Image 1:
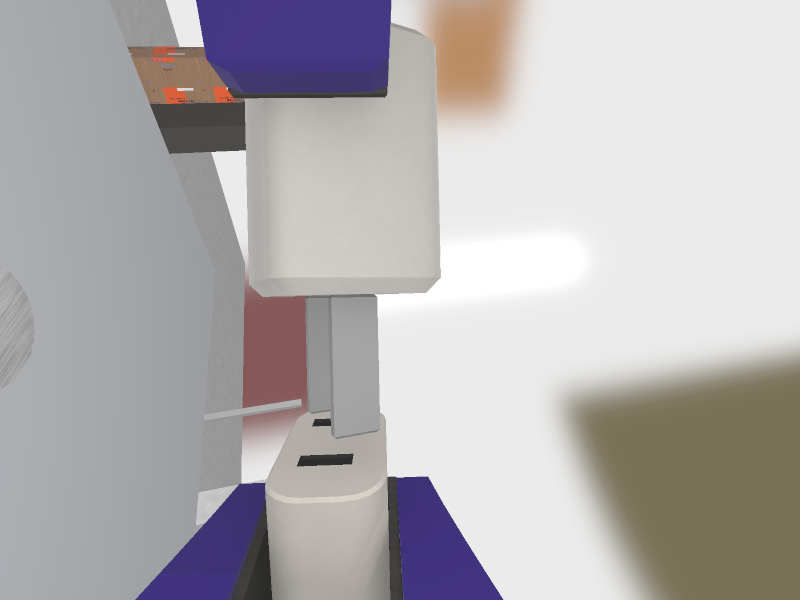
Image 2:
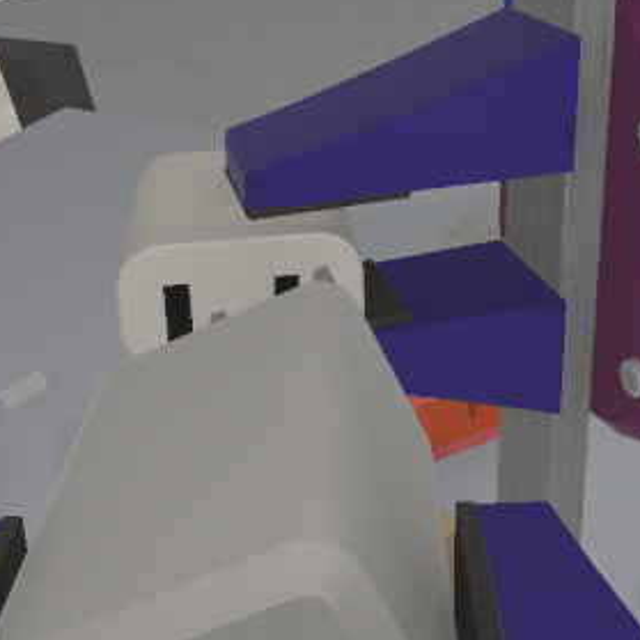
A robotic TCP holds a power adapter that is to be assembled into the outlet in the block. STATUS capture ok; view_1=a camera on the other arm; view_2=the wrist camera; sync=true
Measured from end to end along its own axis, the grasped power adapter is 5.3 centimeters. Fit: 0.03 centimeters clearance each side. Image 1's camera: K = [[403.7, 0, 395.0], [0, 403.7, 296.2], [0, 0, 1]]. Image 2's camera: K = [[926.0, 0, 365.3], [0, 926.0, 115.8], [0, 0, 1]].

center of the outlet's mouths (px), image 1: [331, 439]
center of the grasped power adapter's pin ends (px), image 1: [340, 421]
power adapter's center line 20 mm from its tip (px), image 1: [337, 283]
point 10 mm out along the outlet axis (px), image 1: [328, 378]
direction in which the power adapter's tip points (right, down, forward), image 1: [0.02, 1.00, 0.00]
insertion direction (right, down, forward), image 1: [0.02, 0.99, 0.12]
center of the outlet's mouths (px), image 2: [233, 309]
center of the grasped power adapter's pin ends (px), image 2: [281, 310]
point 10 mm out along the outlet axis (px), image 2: [234, 356]
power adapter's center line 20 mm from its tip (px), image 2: [267, 421]
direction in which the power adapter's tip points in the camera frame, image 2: [-0.03, -0.30, 0.95]
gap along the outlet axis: 0.53 cm
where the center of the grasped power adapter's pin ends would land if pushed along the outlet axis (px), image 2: [278, 288]
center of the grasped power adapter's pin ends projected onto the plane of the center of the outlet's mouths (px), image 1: [342, 455]
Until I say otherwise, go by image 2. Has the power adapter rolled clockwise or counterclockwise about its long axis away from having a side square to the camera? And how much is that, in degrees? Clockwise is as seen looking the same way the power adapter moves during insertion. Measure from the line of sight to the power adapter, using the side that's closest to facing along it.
33° counterclockwise
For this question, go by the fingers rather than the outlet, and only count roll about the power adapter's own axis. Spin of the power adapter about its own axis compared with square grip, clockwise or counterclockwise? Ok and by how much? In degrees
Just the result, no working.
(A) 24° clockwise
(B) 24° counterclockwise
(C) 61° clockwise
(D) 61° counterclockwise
B
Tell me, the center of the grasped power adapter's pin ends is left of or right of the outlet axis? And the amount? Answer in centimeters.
0.54 cm right
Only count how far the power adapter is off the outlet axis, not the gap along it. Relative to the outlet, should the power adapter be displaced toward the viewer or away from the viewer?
Away from the viewer
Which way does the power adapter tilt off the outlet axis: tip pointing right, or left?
right
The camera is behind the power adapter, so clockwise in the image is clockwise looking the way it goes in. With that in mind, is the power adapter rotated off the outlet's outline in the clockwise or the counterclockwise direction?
It's rotated off in the counterclockwise direction.
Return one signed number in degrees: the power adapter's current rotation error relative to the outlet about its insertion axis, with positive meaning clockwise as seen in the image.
-24
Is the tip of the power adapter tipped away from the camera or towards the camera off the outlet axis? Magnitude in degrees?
0°
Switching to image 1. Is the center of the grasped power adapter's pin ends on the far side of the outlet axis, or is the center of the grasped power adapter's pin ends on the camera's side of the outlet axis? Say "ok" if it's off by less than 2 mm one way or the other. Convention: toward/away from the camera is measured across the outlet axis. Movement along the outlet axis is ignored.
camera's side
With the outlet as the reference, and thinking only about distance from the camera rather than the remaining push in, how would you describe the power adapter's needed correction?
Further from the camera
